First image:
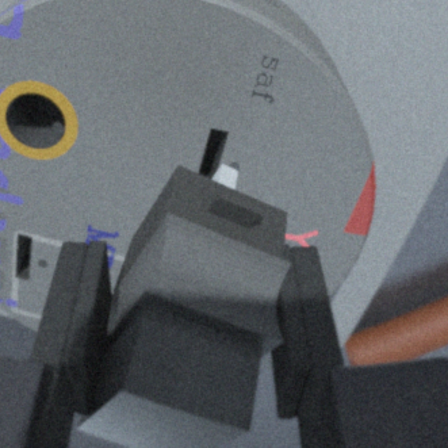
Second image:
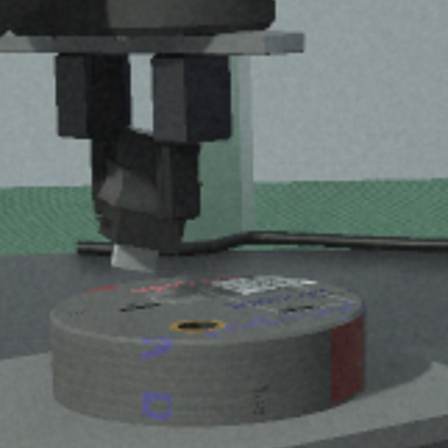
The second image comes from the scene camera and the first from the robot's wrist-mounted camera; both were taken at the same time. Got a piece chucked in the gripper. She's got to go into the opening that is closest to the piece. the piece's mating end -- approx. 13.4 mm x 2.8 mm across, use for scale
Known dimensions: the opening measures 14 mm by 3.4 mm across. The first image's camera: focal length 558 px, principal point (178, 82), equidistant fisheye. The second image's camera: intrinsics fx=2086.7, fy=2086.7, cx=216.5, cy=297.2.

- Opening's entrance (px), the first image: (210, 161)
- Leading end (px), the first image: (213, 190)
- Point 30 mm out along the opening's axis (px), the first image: (207, 272)
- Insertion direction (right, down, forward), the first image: [0.06, -0.40, 0.91]
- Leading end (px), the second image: (132, 268)
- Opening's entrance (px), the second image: (140, 307)
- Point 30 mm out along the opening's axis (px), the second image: (136, 210)
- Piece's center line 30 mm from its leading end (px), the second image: (153, 173)
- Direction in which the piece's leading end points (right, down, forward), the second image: [-0.22, 0.96, 0.15]
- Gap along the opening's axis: 12.3 mm
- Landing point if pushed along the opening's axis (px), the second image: (133, 308)
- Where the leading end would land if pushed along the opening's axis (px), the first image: (213, 152)
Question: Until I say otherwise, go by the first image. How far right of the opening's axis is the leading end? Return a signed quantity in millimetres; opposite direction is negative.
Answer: 0.6
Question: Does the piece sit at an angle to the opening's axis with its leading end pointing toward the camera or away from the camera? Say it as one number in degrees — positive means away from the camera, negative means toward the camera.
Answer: -12.1
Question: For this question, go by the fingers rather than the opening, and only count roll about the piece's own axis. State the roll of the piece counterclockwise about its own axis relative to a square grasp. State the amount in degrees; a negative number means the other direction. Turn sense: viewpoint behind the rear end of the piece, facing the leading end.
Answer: -22.7
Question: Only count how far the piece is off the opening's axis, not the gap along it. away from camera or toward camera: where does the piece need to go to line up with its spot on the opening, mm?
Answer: away from camera, 2.1 mm
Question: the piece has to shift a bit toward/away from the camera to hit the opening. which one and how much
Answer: away, 2.1 mm
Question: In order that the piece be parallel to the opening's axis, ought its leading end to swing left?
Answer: Yes
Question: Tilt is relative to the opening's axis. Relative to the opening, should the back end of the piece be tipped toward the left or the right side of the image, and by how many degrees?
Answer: Toward the right side, 8.4 degrees
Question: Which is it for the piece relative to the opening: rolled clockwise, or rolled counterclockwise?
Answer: Clockwise
